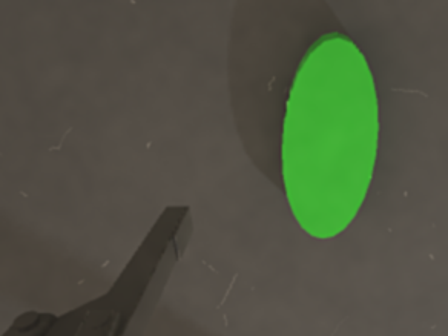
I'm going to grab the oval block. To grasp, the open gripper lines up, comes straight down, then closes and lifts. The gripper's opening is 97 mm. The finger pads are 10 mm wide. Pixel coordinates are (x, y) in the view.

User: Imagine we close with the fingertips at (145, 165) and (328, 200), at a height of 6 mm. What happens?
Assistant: A finger hits the oval block on the way in.
